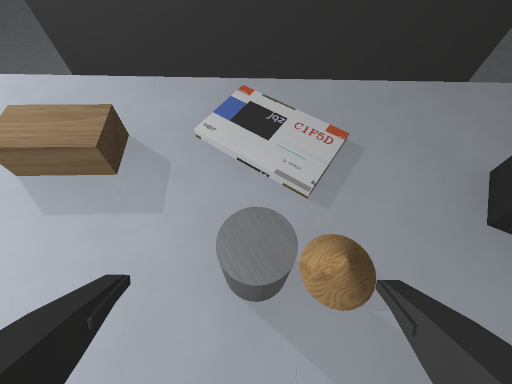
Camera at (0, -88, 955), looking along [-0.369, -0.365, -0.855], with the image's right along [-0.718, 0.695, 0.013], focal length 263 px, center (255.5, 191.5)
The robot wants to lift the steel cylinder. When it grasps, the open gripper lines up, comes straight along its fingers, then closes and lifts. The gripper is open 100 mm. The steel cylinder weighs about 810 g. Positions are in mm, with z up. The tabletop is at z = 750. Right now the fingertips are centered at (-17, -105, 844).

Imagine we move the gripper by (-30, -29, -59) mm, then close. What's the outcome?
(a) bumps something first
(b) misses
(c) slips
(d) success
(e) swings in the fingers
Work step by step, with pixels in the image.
Open fingertips: (181, 236) and (327, 239)
Their height above the table: 35 mm
Way in: clear.
The fingers overlap it by 31 mm from their tips.
Width at the pads: 48 mm
Once gripped, the pads press on it head-on.
Weight: about 810 g
Center of mass: (256, 257)
The pads can hold that.
Answer: d

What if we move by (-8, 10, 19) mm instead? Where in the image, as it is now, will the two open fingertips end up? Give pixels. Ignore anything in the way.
(145, 272) and (436, 277)

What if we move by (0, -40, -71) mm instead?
(140, 260) and (284, 263)
